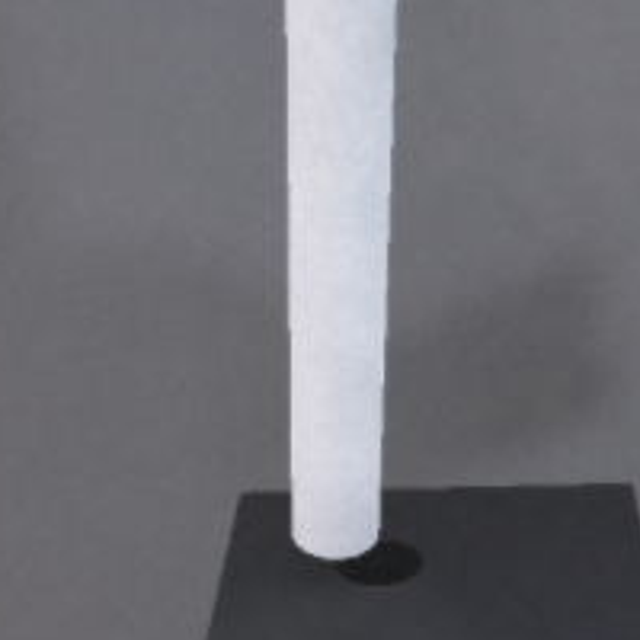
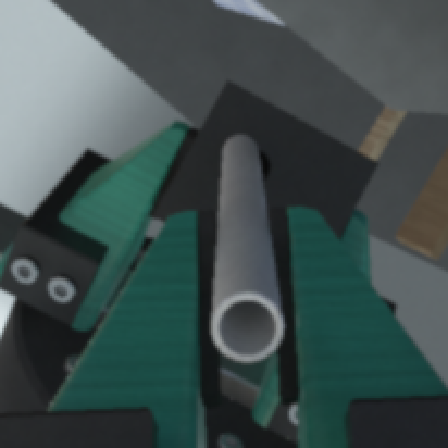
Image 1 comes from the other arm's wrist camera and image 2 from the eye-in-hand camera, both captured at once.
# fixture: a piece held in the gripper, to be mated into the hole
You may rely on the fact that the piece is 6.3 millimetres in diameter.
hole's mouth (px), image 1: (379, 562)
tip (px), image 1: (335, 531)
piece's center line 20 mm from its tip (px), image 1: (338, 291)
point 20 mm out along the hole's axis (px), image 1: (365, 306)
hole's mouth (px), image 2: (252, 166)
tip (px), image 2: (240, 152)
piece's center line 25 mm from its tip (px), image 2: (241, 178)
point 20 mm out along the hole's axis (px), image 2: (255, 167)
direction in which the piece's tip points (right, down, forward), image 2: [-0.01, -0.06, 1.00]
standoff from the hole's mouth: 2.1 mm
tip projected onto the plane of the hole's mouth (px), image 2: (240, 152)
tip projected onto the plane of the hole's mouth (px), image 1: (337, 555)
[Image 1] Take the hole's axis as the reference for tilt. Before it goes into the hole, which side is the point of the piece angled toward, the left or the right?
It's angled toward the left.
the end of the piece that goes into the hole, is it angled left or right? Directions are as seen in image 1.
left
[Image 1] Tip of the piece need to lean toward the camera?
Yes
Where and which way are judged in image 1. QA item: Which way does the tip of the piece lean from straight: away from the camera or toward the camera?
The tip leans 9° away from the camera.
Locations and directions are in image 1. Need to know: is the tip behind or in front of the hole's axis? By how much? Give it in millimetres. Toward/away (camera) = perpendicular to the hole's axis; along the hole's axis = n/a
1.4 mm behind
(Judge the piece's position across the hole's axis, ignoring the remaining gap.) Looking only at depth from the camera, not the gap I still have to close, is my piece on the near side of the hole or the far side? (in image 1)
It's on the far side.
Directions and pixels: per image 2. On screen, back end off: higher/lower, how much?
Lower, 10°
